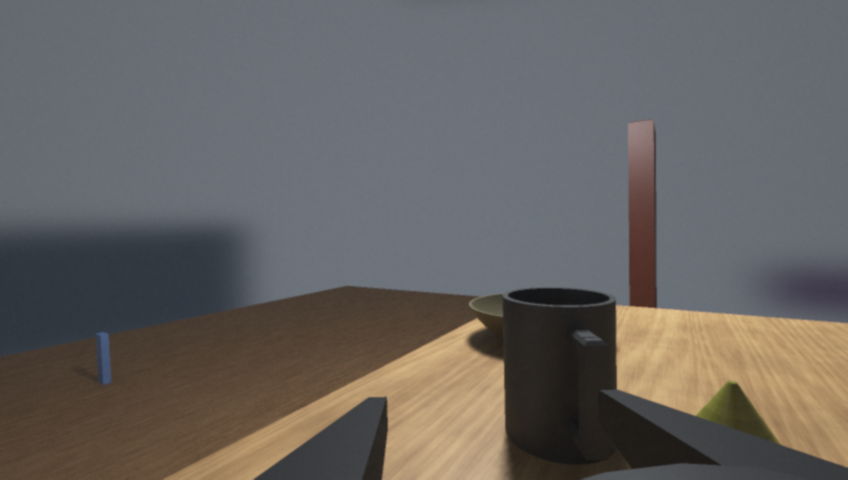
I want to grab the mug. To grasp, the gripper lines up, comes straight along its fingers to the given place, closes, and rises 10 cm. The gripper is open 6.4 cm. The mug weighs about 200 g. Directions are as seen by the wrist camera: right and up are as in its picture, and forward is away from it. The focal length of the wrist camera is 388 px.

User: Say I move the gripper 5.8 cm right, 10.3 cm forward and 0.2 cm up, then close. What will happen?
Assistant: It's held firmly, and lifts cleanly.

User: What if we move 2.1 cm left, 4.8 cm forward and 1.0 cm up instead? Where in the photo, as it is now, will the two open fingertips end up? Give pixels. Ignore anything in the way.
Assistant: [348, 338] and [498, 334]

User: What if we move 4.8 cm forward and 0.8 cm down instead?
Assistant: [398, 381] and [548, 376]
